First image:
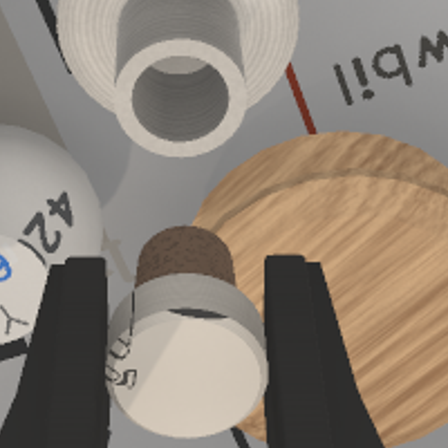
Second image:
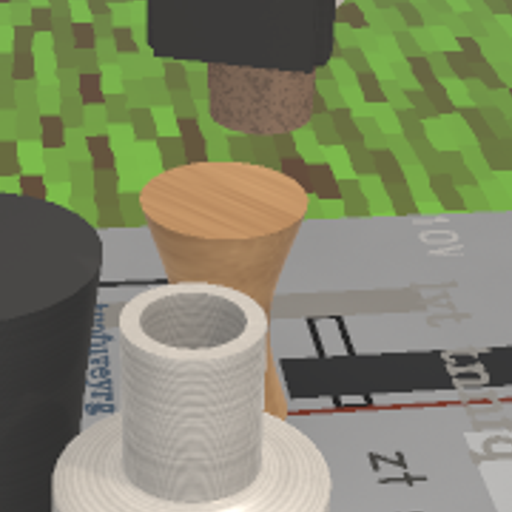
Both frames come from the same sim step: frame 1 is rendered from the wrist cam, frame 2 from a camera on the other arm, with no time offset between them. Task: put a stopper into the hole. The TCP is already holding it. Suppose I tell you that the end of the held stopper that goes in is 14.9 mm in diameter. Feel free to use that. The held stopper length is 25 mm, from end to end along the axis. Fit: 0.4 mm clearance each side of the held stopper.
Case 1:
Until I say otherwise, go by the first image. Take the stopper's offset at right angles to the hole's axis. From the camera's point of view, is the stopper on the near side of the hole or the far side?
The far side.
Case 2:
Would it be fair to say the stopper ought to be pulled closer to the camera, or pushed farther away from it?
pulled
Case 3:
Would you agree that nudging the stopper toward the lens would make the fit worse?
No
